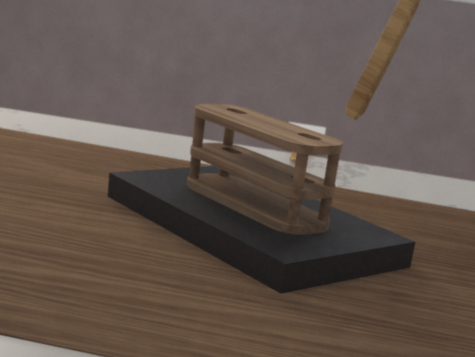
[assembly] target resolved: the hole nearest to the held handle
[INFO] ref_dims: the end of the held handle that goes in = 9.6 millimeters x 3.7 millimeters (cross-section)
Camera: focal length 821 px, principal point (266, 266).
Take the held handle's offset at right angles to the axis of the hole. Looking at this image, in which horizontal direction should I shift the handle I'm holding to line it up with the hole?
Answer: To the left.
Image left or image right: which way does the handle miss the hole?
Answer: Image right
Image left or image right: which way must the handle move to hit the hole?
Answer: Image left
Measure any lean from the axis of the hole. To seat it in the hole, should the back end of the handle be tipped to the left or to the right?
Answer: left
